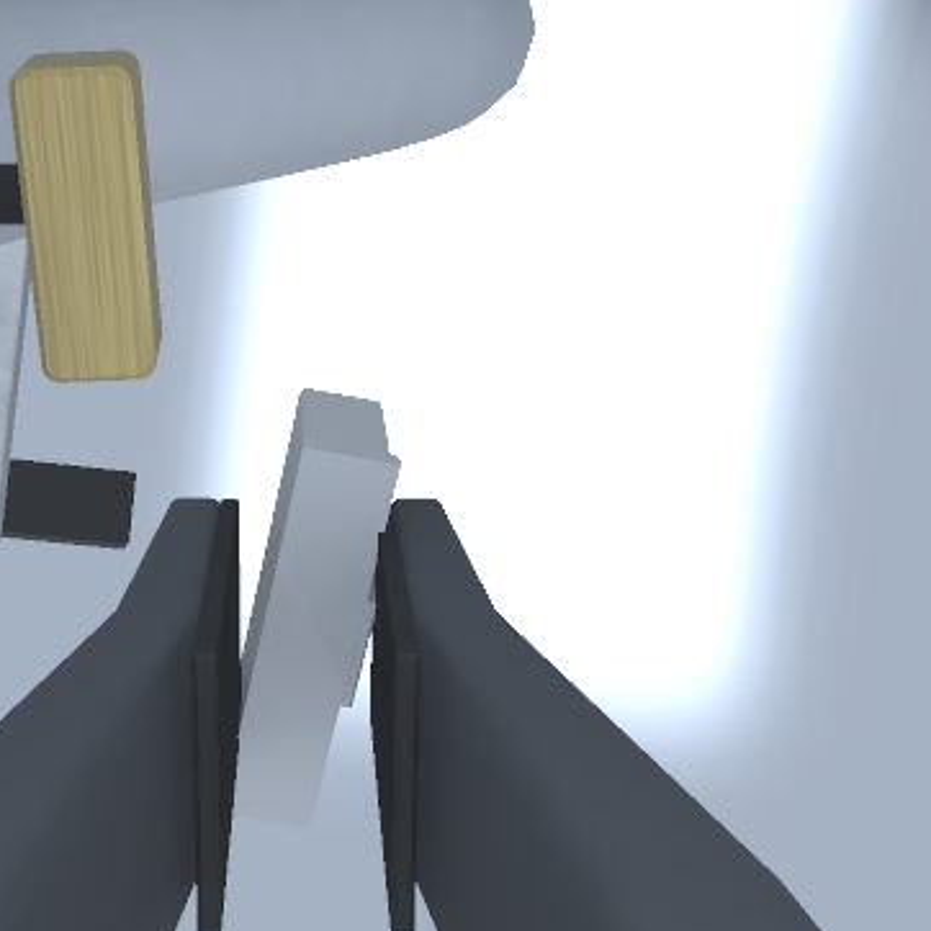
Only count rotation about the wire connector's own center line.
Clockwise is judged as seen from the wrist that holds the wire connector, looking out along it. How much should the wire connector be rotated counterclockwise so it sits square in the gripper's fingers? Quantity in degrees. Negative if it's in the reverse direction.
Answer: 12
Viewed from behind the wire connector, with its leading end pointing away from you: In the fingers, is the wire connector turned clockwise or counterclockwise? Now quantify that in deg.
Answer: 12° clockwise
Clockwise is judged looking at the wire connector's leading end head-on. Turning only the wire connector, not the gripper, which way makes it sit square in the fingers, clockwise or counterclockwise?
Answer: Clockwise
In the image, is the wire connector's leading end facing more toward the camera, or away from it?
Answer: Away
